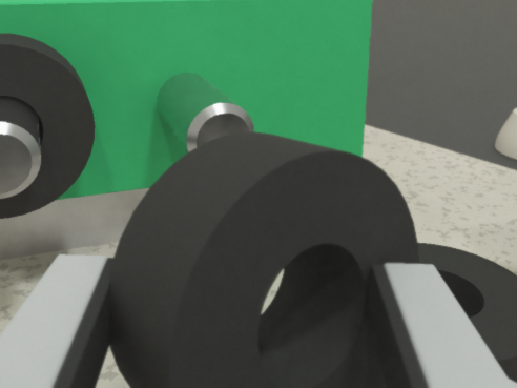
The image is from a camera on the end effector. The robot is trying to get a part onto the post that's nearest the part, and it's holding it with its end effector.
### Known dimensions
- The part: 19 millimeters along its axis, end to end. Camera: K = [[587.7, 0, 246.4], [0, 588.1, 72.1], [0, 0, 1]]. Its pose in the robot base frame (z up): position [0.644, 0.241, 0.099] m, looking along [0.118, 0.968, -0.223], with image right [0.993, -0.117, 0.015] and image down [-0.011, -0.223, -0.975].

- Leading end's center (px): (237, 271)
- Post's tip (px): (223, 139)
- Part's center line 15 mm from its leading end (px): (297, 306)
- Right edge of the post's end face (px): (250, 136)
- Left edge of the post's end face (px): (196, 143)
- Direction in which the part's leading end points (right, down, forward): [-0.60, -0.06, 0.80]
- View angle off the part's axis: 42°
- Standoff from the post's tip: 52 mm
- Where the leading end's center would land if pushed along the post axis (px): (168, 161)
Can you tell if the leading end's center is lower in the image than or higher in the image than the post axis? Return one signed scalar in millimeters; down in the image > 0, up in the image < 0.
4
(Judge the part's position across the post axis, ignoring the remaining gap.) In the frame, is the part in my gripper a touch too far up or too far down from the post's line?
down
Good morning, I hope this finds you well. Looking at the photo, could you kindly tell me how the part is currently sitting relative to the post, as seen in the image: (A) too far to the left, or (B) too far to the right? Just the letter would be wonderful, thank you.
A
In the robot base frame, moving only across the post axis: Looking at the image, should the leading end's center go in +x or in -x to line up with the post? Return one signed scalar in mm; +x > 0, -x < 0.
14
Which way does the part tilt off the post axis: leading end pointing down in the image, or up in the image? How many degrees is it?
Down, 7°
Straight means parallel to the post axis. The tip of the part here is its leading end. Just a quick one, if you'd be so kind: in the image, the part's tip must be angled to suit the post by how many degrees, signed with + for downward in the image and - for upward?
-7°
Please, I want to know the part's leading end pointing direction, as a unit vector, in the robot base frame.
[-0.50, 0.86, -0.13]
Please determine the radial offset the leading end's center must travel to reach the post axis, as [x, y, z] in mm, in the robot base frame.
[14.0, 3.4, 4.1]
